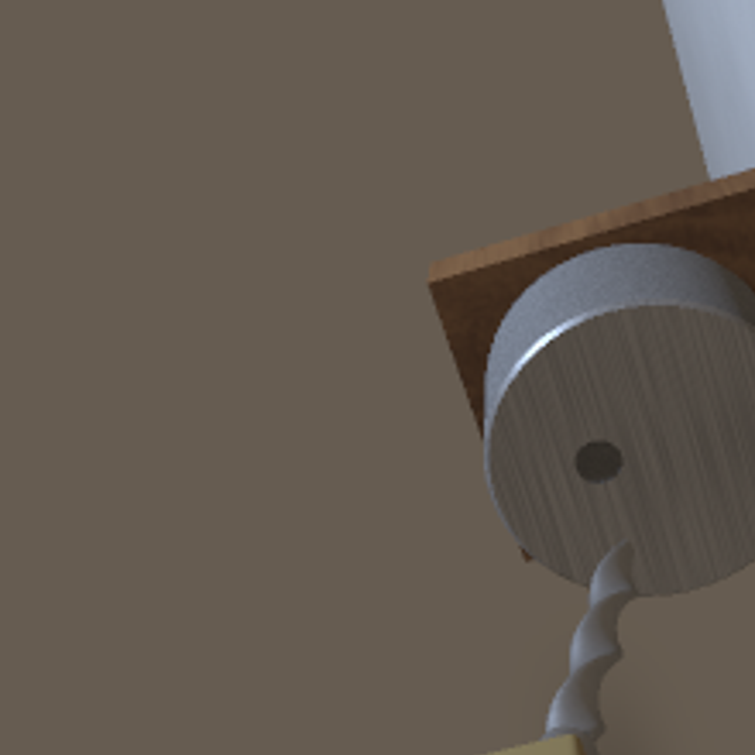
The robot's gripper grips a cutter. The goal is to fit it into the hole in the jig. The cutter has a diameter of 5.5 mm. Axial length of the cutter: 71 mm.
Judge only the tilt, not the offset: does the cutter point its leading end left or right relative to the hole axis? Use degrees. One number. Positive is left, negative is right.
-11

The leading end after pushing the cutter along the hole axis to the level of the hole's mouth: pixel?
(607, 462)

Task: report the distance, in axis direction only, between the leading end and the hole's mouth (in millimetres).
24 mm

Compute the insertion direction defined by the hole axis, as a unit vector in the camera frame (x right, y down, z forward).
[0.00, -0.37, 0.93]

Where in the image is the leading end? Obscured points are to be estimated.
(622, 561)

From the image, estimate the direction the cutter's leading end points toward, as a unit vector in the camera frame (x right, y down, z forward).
[0.20, -0.25, 0.95]

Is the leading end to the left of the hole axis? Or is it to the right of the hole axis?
right

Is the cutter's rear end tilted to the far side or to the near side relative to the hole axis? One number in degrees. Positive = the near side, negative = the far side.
+8

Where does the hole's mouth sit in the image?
(598, 462)
